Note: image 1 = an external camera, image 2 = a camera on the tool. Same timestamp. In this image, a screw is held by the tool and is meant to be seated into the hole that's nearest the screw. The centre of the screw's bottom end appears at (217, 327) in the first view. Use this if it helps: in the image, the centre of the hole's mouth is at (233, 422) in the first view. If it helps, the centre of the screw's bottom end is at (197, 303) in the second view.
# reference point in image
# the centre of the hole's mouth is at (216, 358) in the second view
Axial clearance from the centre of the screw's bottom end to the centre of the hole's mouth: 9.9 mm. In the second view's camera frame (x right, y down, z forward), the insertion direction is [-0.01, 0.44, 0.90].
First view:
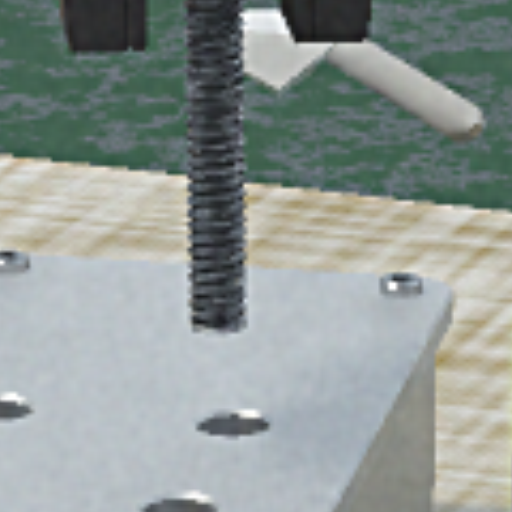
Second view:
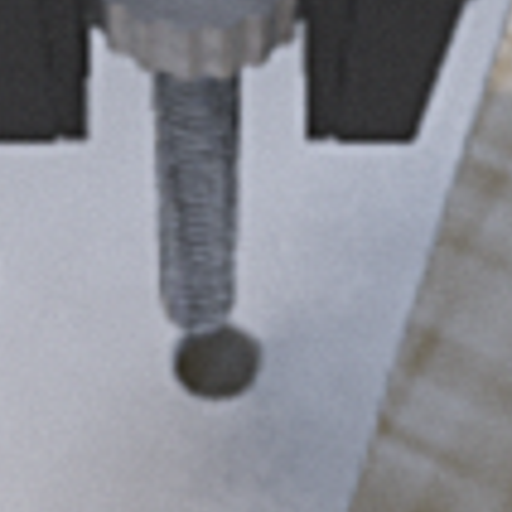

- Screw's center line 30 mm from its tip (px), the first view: (214, 19)
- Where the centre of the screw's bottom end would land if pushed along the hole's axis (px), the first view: (218, 423)
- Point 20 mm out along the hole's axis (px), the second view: (218, 237)
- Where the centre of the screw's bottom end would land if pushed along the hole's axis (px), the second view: (198, 359)
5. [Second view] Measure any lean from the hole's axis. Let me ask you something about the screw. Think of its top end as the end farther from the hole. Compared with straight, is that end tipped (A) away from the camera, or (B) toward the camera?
A
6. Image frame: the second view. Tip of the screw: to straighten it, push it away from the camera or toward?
Away
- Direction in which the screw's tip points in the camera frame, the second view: [-0.01, 0.48, 0.88]
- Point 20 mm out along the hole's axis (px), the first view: (232, 225)
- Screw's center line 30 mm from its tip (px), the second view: (197, 65)
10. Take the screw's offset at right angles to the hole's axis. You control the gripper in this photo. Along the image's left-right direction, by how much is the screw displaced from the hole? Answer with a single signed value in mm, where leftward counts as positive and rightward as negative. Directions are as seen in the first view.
+1 mm
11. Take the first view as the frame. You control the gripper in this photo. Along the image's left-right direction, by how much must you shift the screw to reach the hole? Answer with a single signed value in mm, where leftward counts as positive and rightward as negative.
-1 mm
